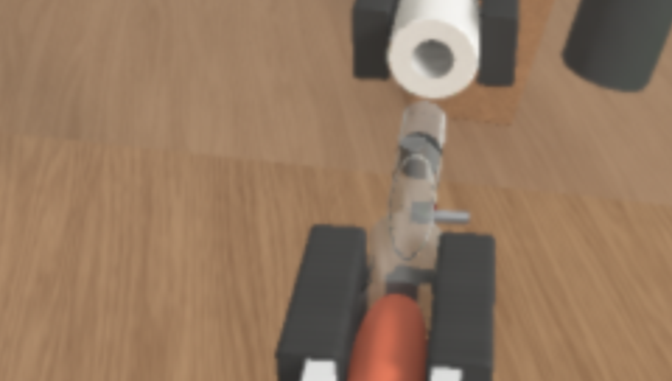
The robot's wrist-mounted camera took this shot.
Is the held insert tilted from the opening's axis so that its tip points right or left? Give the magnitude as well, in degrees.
0 deg

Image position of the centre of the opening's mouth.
(432,59)

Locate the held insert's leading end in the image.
(424,118)

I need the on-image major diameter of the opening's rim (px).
44 px

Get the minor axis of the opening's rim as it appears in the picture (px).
39 px

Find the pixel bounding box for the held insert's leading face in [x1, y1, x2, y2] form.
[403, 100, 445, 137]

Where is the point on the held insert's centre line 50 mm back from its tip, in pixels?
(399,292)

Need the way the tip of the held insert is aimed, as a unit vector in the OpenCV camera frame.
[0.05, -0.54, 0.84]

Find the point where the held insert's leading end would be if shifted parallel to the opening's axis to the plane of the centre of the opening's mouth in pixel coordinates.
(432,59)

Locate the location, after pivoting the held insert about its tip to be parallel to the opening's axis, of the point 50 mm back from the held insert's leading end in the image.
(399,292)
